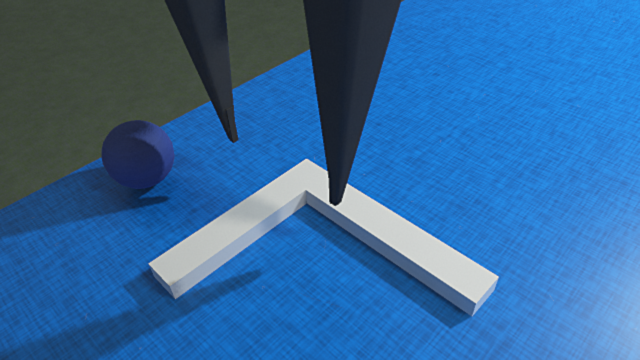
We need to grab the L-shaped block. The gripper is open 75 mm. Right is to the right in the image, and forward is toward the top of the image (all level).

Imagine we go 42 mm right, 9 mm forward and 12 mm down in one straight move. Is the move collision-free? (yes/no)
yes
